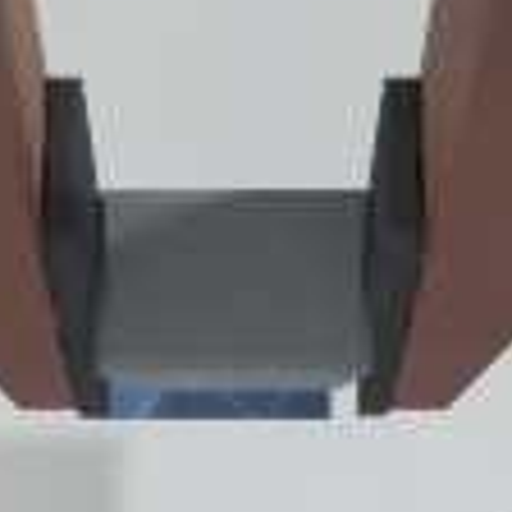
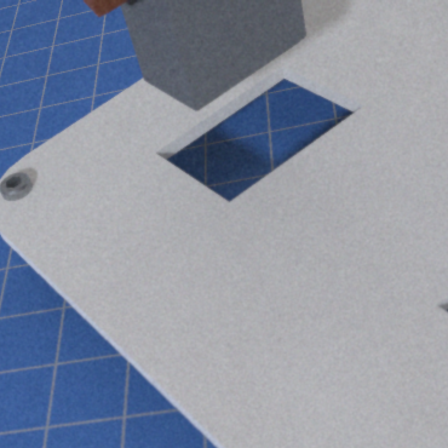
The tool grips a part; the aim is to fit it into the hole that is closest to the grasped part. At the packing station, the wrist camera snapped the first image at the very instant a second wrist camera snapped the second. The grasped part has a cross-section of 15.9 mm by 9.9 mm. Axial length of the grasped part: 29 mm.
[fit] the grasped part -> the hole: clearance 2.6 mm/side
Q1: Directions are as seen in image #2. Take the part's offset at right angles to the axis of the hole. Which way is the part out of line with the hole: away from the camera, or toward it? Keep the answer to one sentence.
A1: It is out of line toward the camera.
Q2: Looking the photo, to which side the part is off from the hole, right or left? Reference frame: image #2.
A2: Left
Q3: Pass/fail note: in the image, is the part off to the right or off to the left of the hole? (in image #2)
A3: Off to the left
